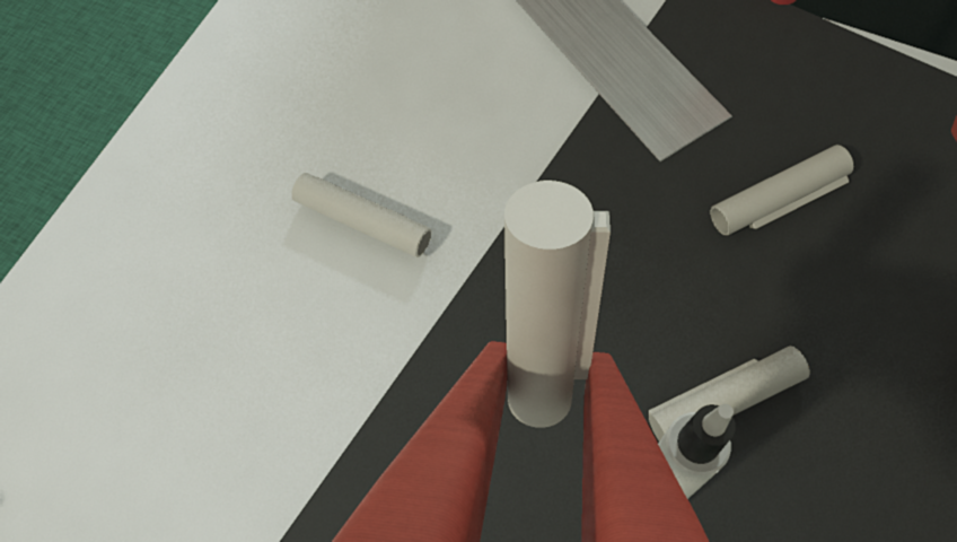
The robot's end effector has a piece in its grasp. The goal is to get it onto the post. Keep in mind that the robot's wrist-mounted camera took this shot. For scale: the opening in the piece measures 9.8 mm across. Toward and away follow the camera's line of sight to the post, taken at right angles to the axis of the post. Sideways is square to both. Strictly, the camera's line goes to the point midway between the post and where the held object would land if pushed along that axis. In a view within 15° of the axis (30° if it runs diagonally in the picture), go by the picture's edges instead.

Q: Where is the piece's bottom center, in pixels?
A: (539, 398)
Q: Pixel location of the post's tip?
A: (725, 411)
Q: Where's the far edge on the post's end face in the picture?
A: (728, 404)
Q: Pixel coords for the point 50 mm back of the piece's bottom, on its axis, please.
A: (548, 226)
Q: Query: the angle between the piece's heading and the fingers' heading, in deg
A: 55°
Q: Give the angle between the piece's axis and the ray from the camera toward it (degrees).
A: 27°
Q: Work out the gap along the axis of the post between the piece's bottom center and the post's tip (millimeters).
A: 1 mm
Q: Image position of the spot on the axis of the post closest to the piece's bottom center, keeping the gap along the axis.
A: (727, 409)
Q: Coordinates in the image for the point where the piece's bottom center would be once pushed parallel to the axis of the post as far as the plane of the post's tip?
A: (539, 400)
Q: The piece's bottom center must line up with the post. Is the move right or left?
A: Right
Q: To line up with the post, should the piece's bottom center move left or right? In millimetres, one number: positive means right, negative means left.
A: +31
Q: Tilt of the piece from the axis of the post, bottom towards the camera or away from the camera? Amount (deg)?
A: Towards, 11°
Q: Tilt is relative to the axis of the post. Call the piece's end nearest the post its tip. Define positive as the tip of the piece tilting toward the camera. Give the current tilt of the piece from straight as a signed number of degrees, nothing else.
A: 11
